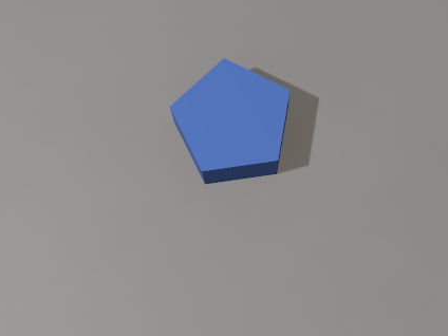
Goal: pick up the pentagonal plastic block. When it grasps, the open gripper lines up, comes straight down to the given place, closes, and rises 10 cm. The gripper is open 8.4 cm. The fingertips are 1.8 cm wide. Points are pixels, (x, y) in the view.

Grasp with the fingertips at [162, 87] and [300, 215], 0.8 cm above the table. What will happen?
It's held firmly, and lifts cleanly.
